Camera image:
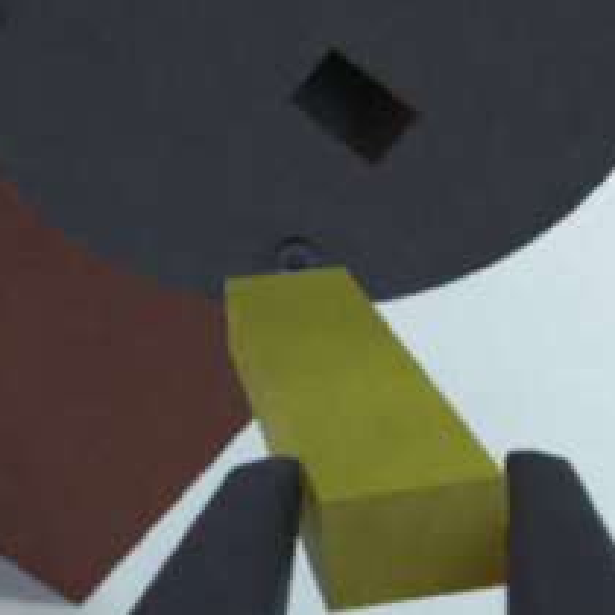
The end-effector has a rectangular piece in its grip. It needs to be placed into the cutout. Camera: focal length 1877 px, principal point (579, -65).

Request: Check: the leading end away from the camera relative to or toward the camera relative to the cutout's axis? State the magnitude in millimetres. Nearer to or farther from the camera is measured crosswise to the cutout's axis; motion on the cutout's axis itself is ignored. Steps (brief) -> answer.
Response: Leading end at (287, 307), cutout at (353, 108)
Gap along the axis ≈ 40.2 mm
Pushed straight in, it lands at (300, 154)
Its miss has a component of 48.5 px away from the camera
Scale that way ≈ 7.56 px/mm
Offset = 48.5 / 7.56 = 6.4 mm
Answer: away, 6.4 mm
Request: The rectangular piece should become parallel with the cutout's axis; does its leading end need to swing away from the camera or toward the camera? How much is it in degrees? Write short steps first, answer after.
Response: Leading end at (287, 307)
50 mm back along its center line: (359, 438)
If it were straight, that would be at (260, 610)
The difference has a component of 155.7 px toward the camera
At about 11.29 px/mm, that's 155.7 / 11.29 = 13.8 mm
Its tail end leans asin(13.8 / 50) = 16° that way, so its leading end points away from the camera
Answer: toward, 16°
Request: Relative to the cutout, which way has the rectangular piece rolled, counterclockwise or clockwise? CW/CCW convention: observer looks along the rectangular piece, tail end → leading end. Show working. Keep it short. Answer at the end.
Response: Across its leading end, its midline runs from (227, 314) to (345, 300)
Matched to the cutout, that would run from (240, 272) to (332, 341)
So it's rolled about 43° counterclockwise
Answer: counterclockwise
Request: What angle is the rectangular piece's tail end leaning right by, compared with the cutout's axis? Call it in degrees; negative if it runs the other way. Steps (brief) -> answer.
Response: Leading end at (287, 307)
50 mm back along its center line: (359, 438)
If it were straight, that would be at (260, 610)
The difference has a component of 89.4 px right
At about 13.03 px/mm, that's 89.4 / 13.03 = 6.9 mm
Its tail end leans asin(6.9 / 50) = 8° that way, so its leading end points left
Answer: 8
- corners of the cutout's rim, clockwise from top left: (333, 48), (419, 115), (372, 166), (286, 100)
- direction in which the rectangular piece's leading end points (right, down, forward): [-0.26, -0.01, 0.96]
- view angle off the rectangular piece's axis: 13°
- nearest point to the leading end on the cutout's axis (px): (349, 252)
